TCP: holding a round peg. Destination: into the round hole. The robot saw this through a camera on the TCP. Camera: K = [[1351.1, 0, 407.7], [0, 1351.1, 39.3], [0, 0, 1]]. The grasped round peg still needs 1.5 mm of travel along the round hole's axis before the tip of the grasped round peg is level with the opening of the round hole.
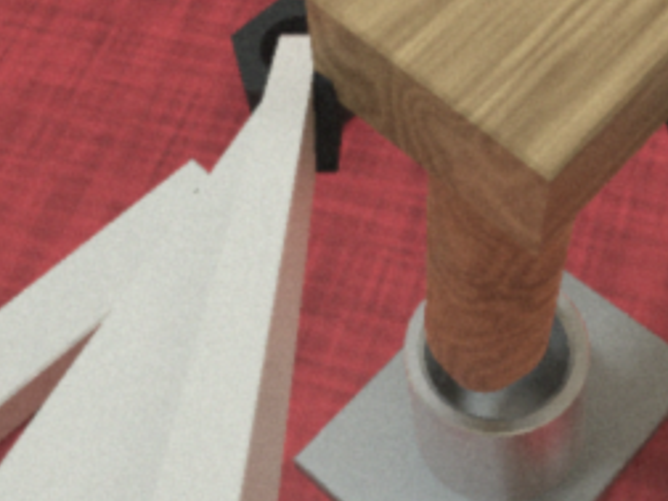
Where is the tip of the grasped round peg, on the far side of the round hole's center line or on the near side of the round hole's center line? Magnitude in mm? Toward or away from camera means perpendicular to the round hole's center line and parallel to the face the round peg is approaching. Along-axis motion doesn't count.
near side, 2.0 mm

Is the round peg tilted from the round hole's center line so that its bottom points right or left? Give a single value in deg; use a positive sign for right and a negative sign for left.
-3.8

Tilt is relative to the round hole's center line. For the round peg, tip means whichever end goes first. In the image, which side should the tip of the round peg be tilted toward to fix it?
Right

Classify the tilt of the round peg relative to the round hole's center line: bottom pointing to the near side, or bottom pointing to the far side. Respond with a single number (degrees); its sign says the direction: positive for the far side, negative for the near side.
5.3

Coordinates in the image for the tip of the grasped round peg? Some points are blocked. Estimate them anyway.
(483, 354)

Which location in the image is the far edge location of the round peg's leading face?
(482, 317)

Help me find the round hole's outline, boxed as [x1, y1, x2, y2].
[424, 283, 569, 415]

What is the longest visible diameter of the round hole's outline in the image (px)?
146 px

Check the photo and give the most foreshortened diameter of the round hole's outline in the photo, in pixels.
131 px

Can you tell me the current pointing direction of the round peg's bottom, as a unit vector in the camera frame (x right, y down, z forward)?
[0.00, 0.58, 0.82]

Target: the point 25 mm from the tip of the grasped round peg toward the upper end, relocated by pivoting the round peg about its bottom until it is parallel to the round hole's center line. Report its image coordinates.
(479, 268)

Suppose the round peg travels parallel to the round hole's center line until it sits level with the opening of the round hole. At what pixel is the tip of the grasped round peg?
(484, 359)
